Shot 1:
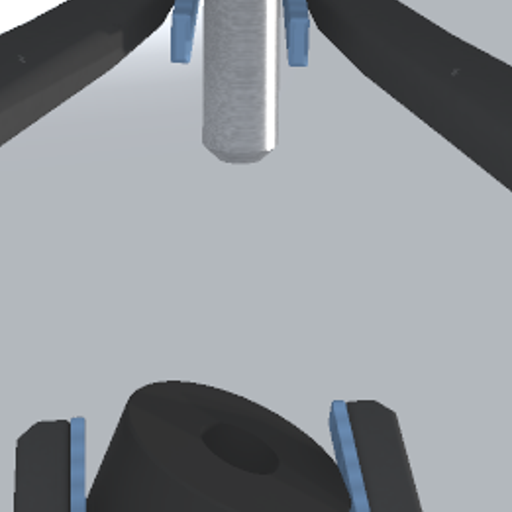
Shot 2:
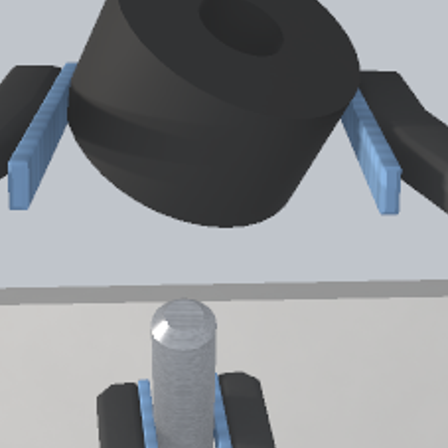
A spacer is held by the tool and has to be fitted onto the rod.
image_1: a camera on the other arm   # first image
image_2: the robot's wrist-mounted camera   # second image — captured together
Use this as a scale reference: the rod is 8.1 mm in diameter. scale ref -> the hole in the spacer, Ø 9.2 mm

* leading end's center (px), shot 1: (240, 447)
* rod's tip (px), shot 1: (240, 157)
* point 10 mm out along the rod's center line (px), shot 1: (239, 248)
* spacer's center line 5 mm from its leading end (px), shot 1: (222, 490)
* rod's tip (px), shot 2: (183, 315)
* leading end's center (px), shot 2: (183, 134)
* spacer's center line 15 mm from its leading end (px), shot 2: (240, 27)
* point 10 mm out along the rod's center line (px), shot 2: (183, 259)
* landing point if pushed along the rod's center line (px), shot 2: (183, 327)
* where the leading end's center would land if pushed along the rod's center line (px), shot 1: (243, 162)
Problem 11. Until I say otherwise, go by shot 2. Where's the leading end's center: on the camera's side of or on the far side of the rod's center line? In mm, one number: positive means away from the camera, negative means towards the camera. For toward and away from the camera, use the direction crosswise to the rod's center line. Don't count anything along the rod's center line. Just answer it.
-1.9
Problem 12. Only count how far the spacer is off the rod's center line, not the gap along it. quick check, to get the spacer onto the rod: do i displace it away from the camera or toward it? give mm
away from the camera, 1.9 mm
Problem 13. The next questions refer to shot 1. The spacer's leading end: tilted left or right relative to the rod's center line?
right
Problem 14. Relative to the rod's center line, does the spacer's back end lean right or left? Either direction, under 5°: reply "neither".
left
